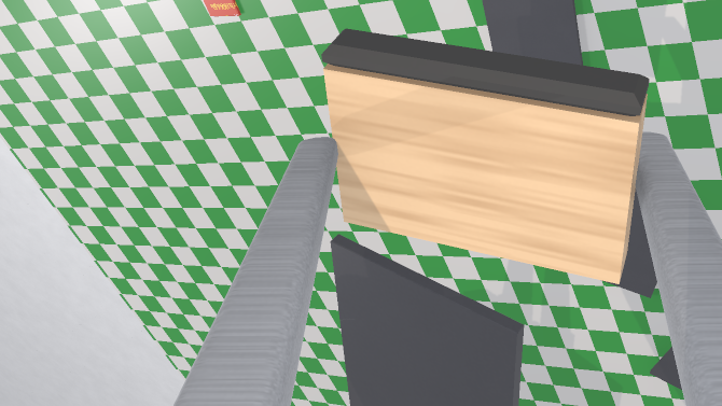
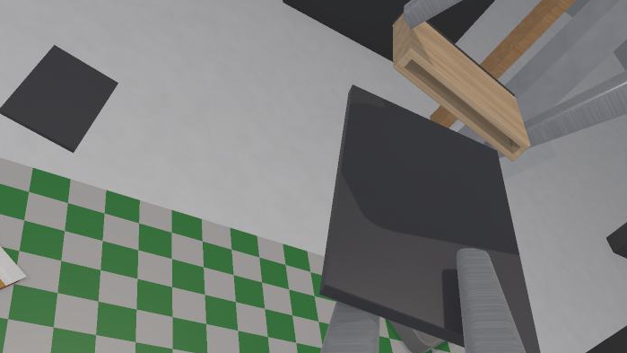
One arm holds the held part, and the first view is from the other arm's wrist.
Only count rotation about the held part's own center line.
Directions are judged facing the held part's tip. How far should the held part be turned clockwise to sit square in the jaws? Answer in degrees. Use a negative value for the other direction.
29
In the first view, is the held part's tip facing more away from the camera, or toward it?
toward
